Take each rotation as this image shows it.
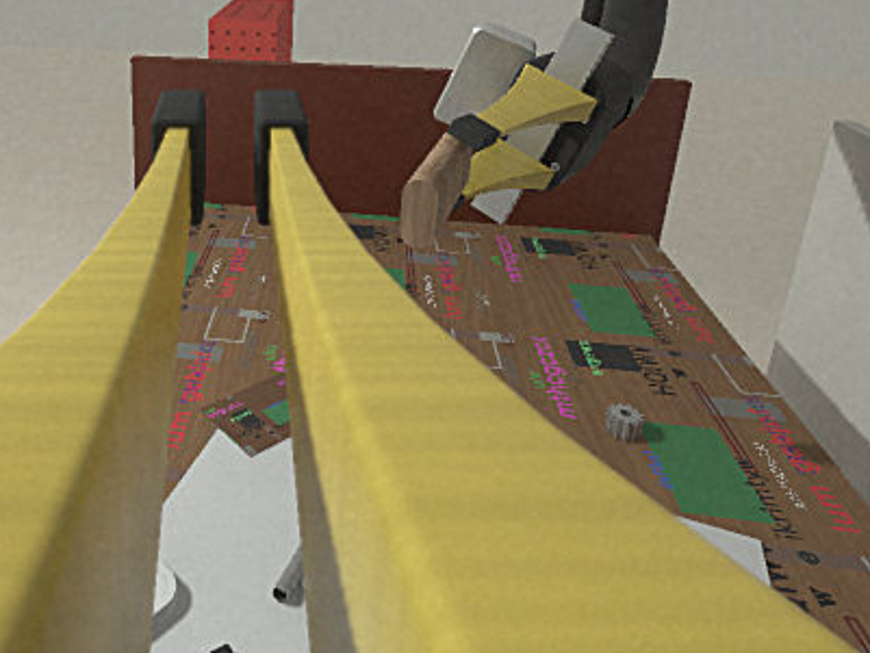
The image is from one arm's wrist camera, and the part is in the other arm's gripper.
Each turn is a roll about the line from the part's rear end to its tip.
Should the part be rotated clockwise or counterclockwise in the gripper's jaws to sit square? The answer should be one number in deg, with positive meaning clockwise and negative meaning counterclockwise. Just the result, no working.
19.7
